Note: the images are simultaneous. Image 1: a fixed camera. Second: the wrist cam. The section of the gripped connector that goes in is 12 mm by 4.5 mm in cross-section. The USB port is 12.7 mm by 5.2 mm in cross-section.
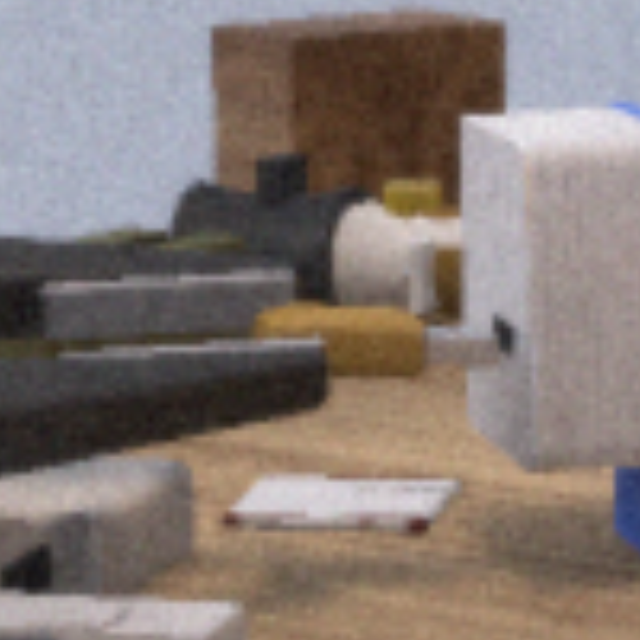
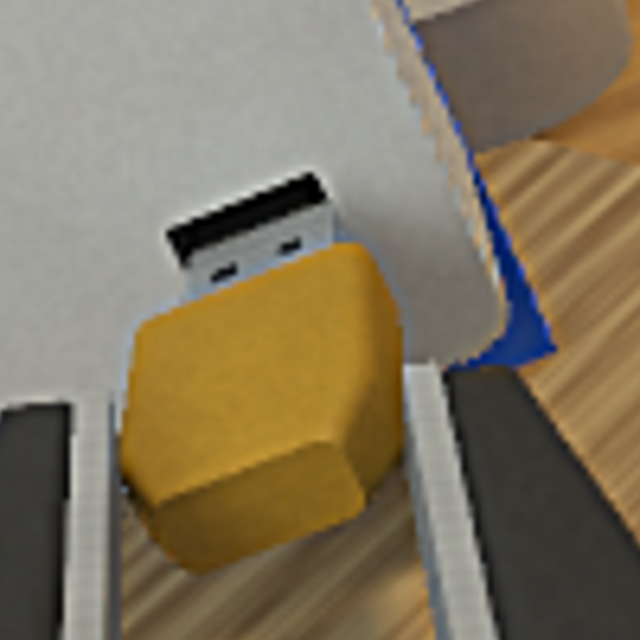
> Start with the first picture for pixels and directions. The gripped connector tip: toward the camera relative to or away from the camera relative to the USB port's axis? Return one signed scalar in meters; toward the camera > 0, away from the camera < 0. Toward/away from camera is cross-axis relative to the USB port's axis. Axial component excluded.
+0.001
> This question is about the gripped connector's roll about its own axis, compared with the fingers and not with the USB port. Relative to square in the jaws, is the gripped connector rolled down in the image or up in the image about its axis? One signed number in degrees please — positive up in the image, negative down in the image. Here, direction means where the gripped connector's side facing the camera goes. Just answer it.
+20
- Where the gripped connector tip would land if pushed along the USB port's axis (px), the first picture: [506, 346]
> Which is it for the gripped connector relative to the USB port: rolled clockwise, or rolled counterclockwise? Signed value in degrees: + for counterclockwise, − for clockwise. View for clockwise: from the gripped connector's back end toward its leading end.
+1
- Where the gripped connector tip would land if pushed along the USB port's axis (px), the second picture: [269, 237]
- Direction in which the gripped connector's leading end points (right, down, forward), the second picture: [0.03, -0.32, 0.95]
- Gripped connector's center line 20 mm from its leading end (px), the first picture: [362, 341]
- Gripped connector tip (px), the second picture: [270, 251]
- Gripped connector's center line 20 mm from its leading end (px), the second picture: [264, 382]
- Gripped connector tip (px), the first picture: [492, 347]
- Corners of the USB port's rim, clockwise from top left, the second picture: [162, 231], [314, 170], [340, 224], [190, 284]
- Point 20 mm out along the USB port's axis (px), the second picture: [264, 374]
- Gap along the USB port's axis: 0.002 m
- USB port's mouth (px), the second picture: [251, 227]
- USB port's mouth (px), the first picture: [504, 336]
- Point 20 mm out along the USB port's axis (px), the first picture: [374, 345]
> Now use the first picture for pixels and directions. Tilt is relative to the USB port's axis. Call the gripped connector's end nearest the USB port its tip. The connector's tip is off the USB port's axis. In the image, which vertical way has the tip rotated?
Down
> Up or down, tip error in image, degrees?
Down 6°
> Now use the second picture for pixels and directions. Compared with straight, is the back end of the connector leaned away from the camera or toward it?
Toward the camera
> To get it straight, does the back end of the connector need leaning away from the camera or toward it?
Away from the camera
